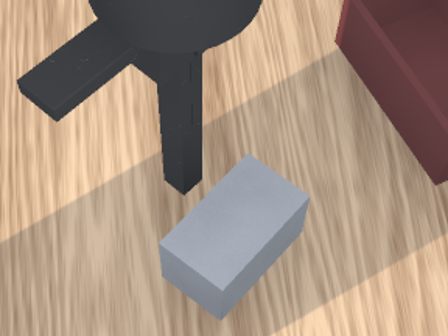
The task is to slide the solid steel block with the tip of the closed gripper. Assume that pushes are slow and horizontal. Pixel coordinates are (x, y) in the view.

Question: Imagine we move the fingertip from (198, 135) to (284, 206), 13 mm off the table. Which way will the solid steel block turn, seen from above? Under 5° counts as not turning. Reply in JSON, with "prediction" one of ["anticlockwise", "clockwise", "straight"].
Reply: {"prediction": "clockwise"}

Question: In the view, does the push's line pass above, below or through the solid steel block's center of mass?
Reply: Above it

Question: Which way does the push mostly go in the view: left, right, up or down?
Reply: right
